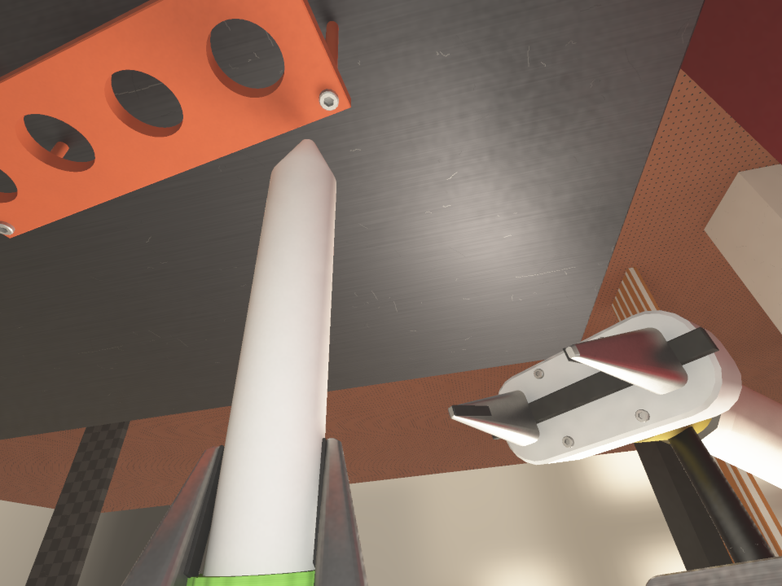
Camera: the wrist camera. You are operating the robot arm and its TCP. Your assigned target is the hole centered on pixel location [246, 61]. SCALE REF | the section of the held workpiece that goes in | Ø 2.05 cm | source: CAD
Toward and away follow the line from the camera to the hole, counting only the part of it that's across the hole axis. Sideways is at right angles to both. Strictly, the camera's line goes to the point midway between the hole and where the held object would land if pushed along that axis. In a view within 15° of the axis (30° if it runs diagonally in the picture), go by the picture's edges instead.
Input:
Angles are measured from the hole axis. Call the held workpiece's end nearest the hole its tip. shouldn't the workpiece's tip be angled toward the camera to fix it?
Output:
no
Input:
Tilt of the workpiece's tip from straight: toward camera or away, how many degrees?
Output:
Toward, 5°
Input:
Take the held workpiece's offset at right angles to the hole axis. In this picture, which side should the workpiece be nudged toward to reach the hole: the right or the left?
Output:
It should be nudged toward the left.
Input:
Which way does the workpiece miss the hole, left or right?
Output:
right
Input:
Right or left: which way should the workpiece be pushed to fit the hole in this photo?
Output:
It should be pushed to the left.
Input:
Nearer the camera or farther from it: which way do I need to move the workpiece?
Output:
Nearer the camera.
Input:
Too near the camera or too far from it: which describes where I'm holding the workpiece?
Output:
Too far from it.
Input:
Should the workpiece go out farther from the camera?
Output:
No
